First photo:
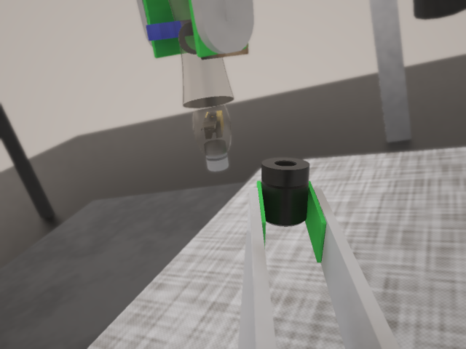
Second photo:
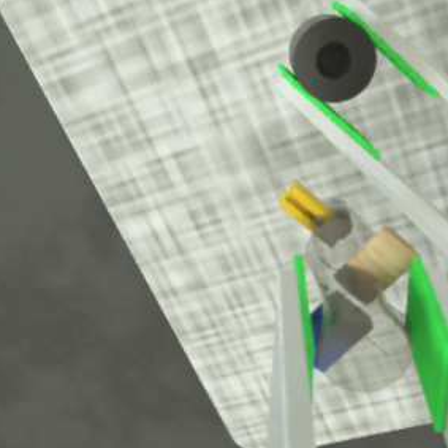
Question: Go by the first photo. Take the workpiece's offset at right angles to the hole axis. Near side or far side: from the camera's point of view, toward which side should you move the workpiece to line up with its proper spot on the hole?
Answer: Far side

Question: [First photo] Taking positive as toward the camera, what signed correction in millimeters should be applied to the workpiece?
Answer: -24.2 mm

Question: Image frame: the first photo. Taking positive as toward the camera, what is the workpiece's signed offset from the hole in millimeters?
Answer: +24.2 mm

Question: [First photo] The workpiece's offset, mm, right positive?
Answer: -24.8 mm

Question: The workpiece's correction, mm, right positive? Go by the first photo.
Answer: 24.8 mm

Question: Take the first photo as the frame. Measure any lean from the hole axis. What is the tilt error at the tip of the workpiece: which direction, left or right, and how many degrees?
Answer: Right, 7°

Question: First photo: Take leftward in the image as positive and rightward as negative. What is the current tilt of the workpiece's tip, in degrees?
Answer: -7°

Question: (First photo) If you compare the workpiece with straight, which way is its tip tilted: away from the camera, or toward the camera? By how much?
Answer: Away from the camera, 6 degrees

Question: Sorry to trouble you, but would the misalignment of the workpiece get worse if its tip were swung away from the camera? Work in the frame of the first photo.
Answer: Yes

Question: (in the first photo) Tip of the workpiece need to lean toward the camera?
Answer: Yes
